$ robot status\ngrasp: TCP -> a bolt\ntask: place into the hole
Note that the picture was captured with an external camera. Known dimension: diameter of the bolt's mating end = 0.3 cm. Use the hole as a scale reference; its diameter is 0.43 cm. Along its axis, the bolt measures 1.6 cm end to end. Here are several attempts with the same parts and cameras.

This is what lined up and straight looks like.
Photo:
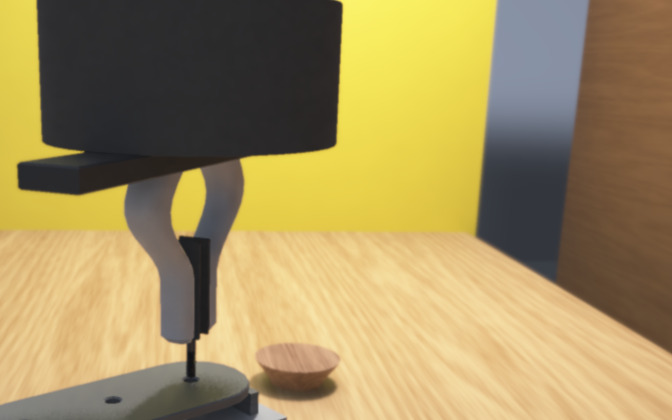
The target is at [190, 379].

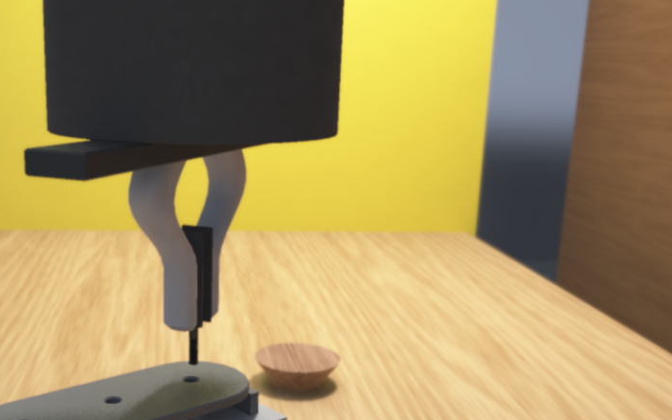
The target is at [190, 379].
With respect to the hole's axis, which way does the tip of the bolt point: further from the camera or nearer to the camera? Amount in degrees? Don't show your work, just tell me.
0°

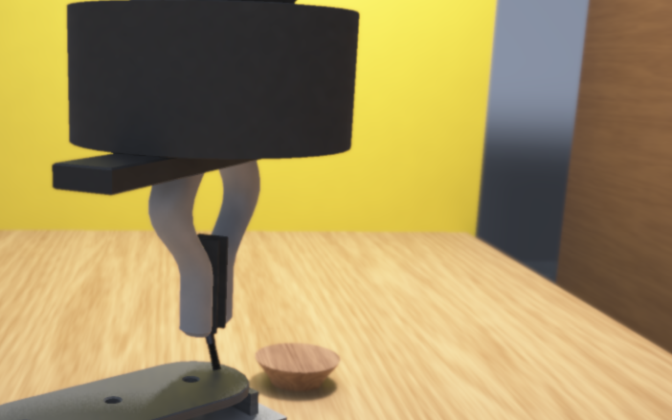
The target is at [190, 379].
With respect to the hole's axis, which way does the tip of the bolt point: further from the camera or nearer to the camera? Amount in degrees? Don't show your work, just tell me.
14° nearer
